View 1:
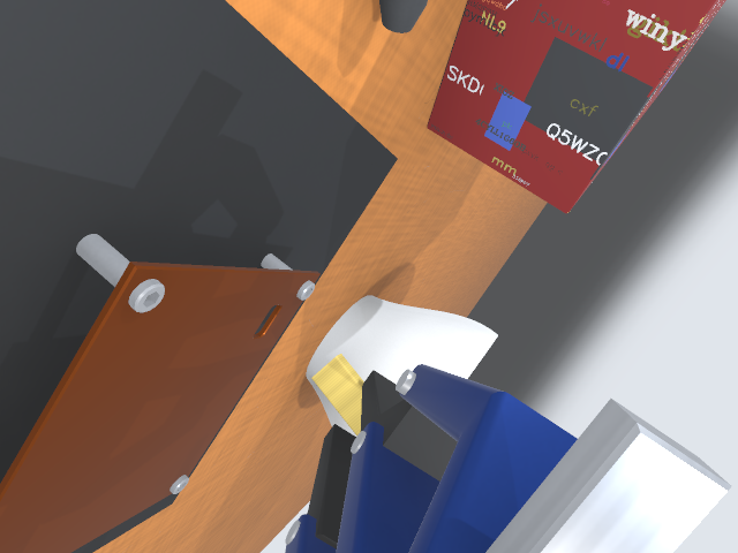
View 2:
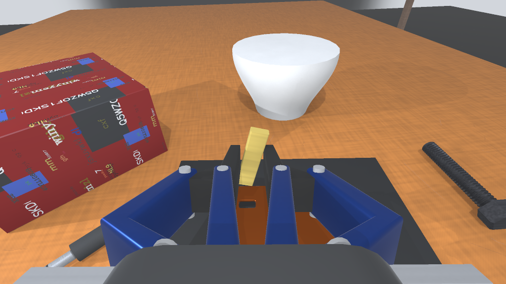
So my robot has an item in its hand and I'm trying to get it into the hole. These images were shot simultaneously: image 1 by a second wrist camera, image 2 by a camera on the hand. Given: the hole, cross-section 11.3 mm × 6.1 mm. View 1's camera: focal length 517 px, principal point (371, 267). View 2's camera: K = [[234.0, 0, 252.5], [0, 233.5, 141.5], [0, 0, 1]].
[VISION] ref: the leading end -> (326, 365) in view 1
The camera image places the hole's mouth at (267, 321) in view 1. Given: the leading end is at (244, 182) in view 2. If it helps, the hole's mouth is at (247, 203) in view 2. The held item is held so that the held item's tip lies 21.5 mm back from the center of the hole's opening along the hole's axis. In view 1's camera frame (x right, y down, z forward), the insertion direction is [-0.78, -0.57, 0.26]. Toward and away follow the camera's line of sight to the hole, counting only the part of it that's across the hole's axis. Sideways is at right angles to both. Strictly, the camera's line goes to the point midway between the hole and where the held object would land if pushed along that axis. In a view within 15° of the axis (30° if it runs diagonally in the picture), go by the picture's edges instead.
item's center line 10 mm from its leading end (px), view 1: (349, 394)
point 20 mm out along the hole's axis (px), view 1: (320, 365)
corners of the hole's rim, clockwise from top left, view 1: (272, 306), (282, 305), (262, 336), (251, 338)
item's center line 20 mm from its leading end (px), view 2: (252, 157)
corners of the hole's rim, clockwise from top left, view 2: (239, 200), (255, 199), (255, 207), (238, 207)
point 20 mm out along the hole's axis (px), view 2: (246, 183)
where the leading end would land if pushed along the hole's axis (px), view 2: (245, 203)
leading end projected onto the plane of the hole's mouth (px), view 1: (269, 319)
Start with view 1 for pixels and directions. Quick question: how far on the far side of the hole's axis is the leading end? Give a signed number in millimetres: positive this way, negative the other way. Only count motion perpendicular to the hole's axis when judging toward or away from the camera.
-0.4
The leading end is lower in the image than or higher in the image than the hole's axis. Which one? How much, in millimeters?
0.9 mm higher
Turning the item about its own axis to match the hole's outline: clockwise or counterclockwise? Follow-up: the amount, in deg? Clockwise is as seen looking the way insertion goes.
0°
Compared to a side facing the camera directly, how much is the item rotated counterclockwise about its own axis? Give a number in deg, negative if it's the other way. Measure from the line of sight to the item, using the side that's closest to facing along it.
22
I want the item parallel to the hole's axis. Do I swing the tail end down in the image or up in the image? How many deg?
12° up
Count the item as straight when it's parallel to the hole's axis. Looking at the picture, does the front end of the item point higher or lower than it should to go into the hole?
higher
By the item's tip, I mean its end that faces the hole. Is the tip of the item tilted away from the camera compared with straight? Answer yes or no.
no
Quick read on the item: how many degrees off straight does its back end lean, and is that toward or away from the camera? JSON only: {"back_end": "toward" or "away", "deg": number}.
{"back_end": "away", "deg": 8}
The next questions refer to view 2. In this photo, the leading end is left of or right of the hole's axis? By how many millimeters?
1.0 mm left
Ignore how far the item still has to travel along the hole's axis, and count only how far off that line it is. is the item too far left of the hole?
yes
